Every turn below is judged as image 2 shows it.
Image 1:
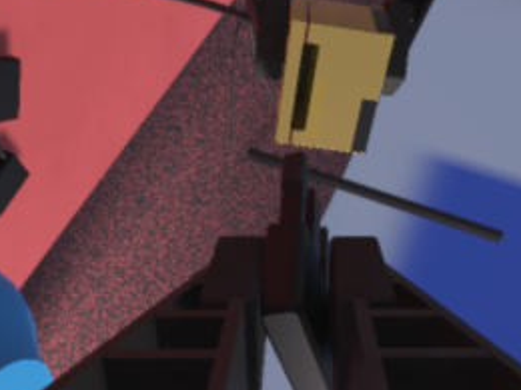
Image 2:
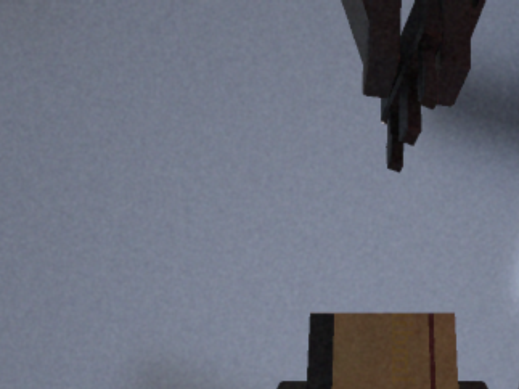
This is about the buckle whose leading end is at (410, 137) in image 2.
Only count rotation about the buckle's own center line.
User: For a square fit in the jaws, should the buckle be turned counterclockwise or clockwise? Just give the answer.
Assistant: counterclockwise
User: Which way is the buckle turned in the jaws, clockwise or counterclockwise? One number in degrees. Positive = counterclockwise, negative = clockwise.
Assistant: -14
